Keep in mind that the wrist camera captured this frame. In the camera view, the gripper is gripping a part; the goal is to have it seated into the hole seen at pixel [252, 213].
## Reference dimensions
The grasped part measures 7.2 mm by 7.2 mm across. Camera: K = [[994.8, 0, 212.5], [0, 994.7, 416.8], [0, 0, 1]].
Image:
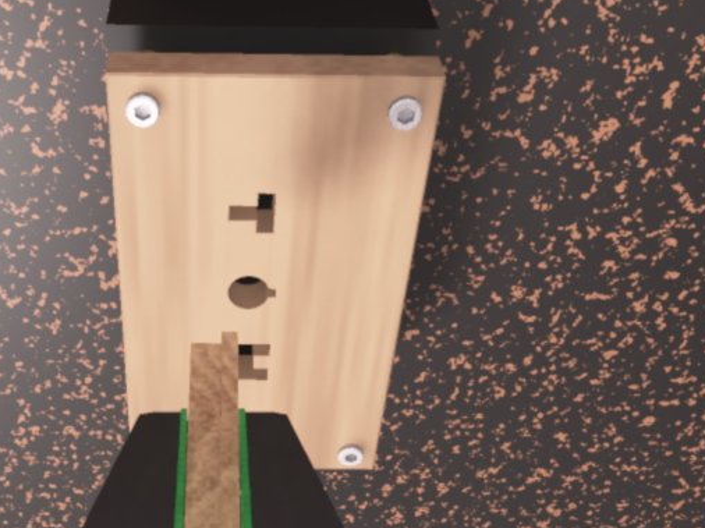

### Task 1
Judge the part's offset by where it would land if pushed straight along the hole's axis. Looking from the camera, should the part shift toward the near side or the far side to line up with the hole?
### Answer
Near side
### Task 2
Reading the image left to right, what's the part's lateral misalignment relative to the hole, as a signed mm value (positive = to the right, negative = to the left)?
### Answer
-6.5 mm
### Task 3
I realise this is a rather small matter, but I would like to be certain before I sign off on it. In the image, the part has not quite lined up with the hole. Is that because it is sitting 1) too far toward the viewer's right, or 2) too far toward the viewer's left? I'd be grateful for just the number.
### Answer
2
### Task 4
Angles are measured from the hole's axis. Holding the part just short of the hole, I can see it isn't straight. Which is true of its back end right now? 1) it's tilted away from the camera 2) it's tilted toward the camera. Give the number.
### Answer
1
